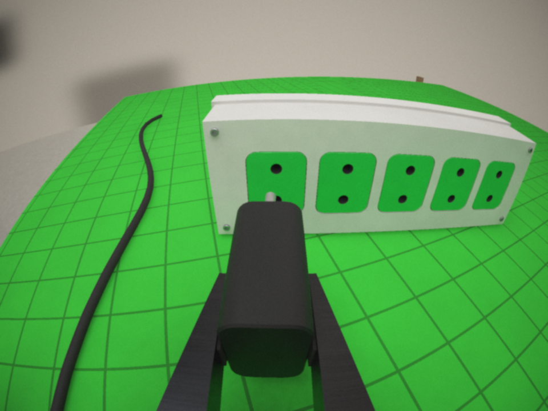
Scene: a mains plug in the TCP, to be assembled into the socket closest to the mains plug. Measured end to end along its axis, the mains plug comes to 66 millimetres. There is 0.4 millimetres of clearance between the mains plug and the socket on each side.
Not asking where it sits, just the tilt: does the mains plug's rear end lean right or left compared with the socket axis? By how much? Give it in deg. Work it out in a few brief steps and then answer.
Tip at [270, 213]
50 mm back along its center line: [267, 311]
If it were straight, that would be at [270, 309]
The difference has a component of 2.5 px left
At about 3.2 px/mm, that's 2.5 / 3.2 = 0.8 mm
Its rear end leans asin(0.8 / 50) = 1° that way, so its tip points right
Answer: Left, 1°

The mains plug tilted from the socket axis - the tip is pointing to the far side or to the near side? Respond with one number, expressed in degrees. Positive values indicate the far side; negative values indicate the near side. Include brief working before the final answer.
Tip at [270, 213]
50 mm back along its center line: [267, 311]
If it were straight, that would be at [270, 309]
The difference has a component of 2.3 px to the far side
At about 1.68 px/mm, that's 2.3 / 1.68 = 1.4 mm
Its rear end leans asin(1.4 / 50) = 2° that way, so its tip points to the near side
Answer: -2

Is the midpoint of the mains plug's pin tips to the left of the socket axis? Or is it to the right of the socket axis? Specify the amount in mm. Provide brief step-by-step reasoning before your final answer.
Tip at [270, 213], socket at [276, 185]
Gap along the axis ≈ 24.1 mm
Pushed straight in, it lands at [271, 185]
Its miss has a component of 5.3 px left
Scale that way ≈ 1.93 px/mm
Offset = 5.3 / 1.93 = 2.7 mm
Answer: Left, 2.7 mm
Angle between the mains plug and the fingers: 2°
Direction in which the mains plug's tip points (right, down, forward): [0.02, -0.59, 0.81]
